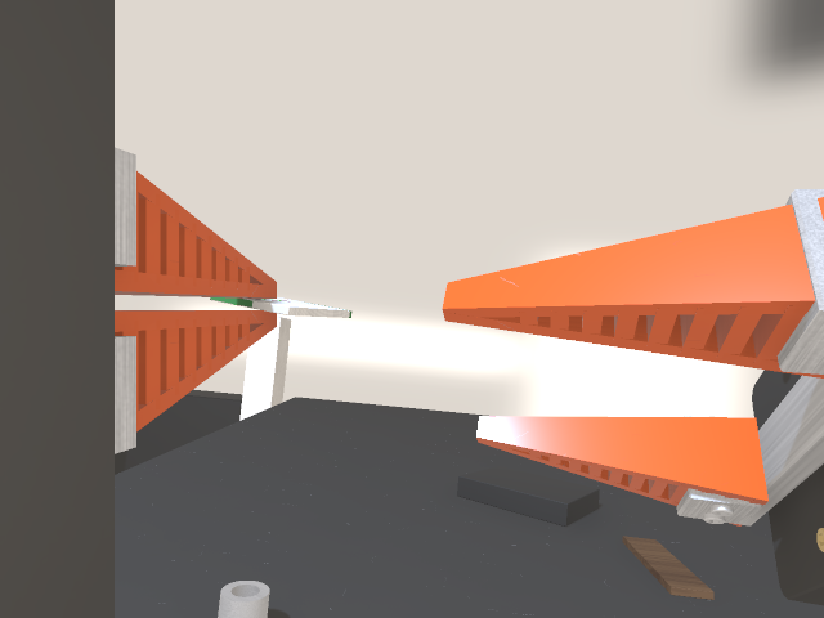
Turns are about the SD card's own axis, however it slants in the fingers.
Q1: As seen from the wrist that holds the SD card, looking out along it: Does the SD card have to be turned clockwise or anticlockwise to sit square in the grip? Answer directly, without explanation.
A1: Anticlockwise

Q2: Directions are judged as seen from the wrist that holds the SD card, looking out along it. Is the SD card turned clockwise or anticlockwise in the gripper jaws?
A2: Clockwise

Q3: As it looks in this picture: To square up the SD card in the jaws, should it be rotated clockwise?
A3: No
